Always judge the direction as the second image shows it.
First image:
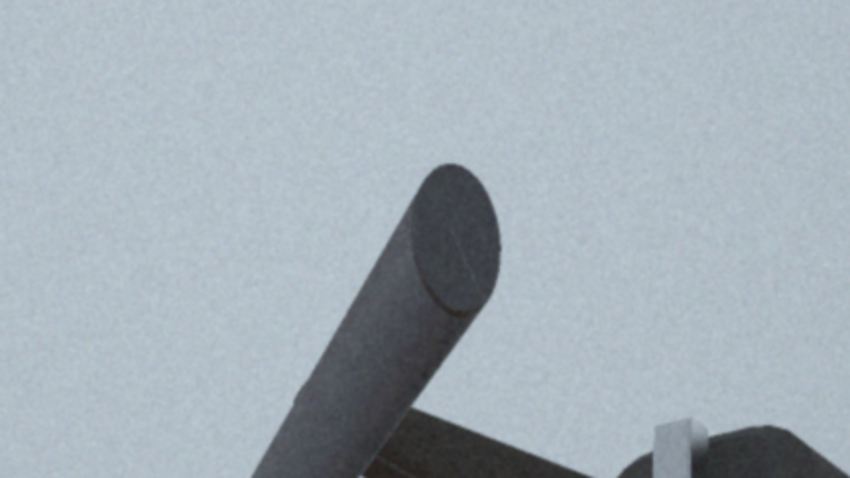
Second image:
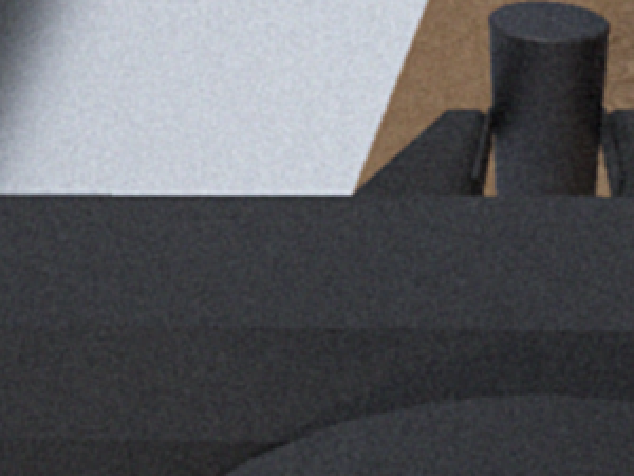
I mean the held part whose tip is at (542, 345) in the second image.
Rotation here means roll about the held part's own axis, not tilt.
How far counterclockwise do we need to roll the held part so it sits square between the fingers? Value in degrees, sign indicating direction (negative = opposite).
+7
